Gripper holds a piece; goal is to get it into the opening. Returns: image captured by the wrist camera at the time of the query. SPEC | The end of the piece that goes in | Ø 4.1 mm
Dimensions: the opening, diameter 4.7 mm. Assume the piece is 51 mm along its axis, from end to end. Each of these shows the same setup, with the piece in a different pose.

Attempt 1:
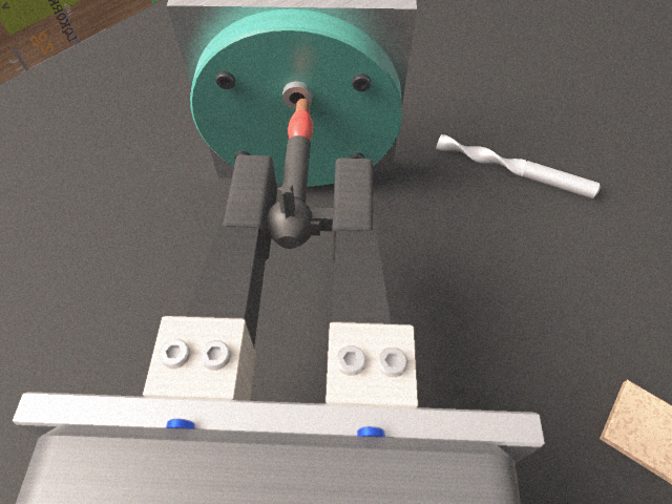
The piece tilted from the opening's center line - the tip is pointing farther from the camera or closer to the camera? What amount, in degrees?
farther, 1.7°
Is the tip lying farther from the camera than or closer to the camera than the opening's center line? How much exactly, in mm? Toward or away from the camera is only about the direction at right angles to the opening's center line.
farther, 1 mm
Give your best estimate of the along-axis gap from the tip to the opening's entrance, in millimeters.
1 mm

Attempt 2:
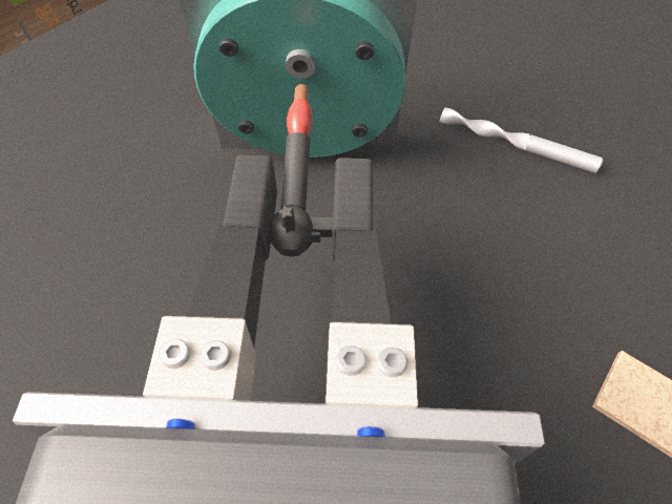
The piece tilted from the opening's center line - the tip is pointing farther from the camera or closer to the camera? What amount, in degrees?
closer, 9.0°
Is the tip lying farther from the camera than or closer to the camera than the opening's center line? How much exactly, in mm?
closer, 1 mm
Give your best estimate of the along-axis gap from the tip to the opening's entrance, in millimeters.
10 mm

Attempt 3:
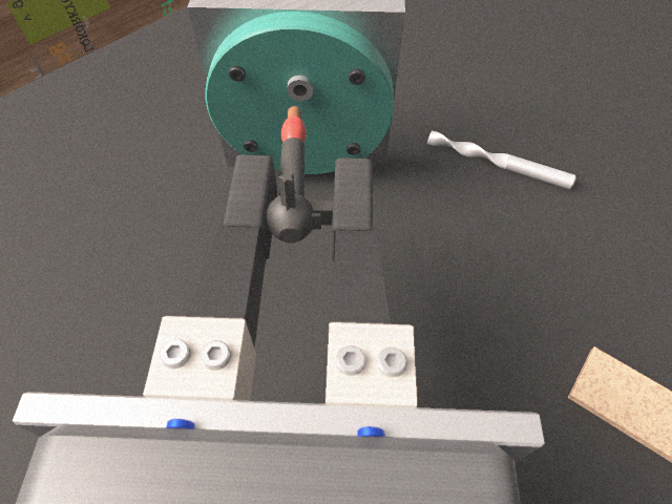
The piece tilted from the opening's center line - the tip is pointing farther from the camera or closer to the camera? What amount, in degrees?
farther, 6.8°
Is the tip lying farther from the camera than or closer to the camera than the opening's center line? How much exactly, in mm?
closer, 8 mm
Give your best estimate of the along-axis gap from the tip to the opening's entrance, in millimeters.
19 mm

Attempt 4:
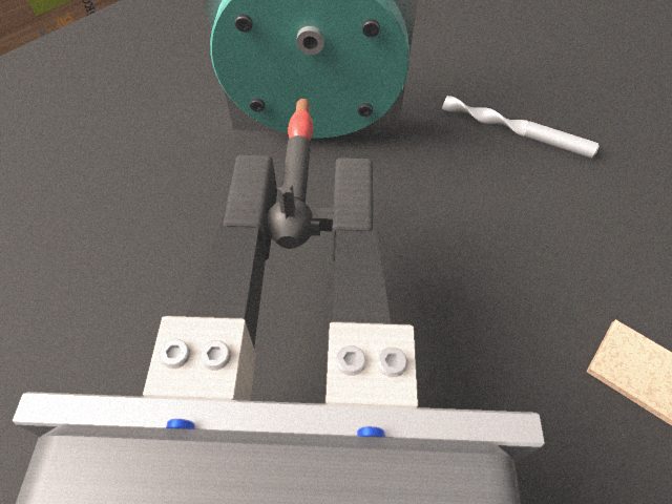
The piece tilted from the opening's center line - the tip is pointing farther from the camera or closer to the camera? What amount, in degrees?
farther, 1.7°
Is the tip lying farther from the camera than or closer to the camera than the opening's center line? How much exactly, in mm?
farther, 3 mm
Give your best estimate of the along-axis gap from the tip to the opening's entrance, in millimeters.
24 mm
